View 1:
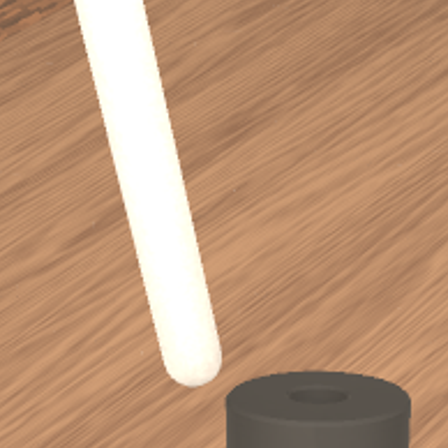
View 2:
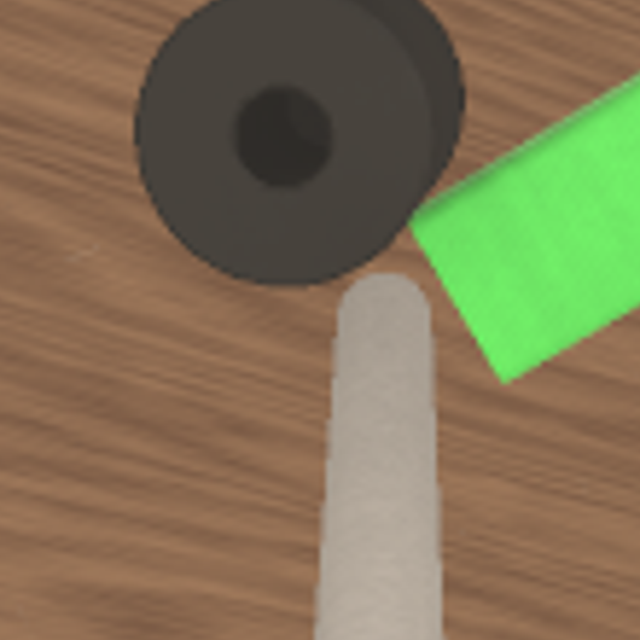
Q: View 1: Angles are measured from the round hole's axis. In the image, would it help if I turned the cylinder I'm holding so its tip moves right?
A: No
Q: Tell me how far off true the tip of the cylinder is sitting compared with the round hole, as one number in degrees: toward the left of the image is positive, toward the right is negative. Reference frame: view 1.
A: -11°
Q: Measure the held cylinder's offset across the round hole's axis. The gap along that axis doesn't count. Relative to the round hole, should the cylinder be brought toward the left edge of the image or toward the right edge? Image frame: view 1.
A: It should be brought toward the right edge.
